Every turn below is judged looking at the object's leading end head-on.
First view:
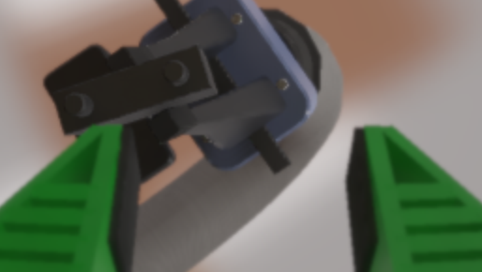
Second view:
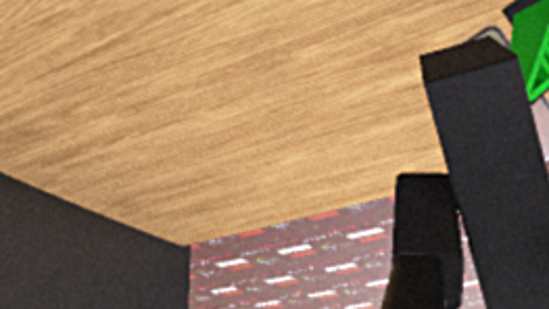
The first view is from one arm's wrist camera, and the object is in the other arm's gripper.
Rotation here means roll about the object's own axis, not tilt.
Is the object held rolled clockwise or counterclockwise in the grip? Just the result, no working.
Clockwise

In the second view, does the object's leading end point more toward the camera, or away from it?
Away

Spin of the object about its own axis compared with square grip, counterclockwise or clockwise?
Clockwise
